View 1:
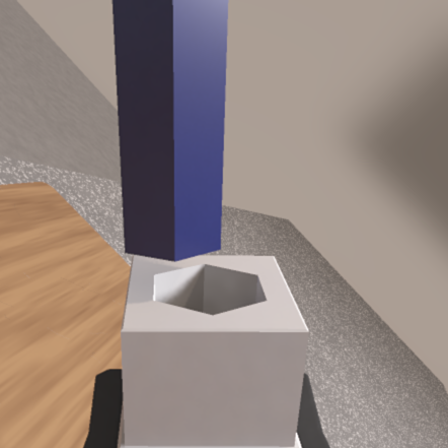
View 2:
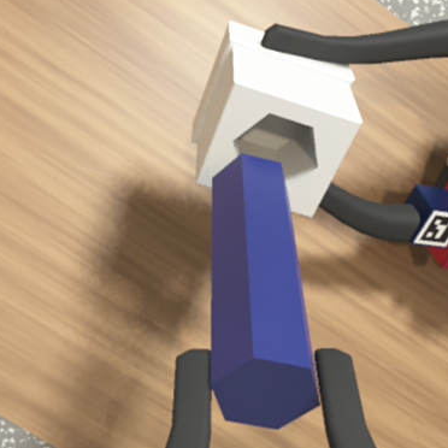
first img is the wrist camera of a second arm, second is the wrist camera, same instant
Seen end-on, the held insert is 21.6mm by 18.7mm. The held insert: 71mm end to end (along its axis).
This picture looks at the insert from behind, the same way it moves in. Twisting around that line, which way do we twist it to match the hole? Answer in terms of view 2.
Clockwise.
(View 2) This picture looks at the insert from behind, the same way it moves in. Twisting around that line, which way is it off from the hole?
Counterclockwise.
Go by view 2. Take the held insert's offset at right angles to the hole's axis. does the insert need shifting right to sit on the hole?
yes
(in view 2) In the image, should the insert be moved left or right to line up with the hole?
Right
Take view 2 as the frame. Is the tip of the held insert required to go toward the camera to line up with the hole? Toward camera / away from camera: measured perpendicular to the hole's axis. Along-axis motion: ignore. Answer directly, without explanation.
yes
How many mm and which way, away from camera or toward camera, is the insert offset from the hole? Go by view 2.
4.6 mm away from the camera.
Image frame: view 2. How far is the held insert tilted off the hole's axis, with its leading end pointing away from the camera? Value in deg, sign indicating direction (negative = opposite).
-1
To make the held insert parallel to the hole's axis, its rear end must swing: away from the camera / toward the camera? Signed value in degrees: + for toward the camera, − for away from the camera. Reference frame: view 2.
1
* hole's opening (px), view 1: x=208, y=287
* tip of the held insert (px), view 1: x=170, y=241
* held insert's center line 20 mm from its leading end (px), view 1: x=169, y=140
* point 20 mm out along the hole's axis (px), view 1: x=211, y=188
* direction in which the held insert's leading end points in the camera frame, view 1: [0.02, 0.89, 0.45]
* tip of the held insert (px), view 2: x=250, y=186
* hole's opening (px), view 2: x=275, y=154
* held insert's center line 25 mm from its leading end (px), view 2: x=254, y=244
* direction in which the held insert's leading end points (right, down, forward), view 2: [0.01, -0.62, 0.78]
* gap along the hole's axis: 0.79 cm
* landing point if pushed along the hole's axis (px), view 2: x=249, y=171
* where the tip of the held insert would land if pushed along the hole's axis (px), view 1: x=170, y=277
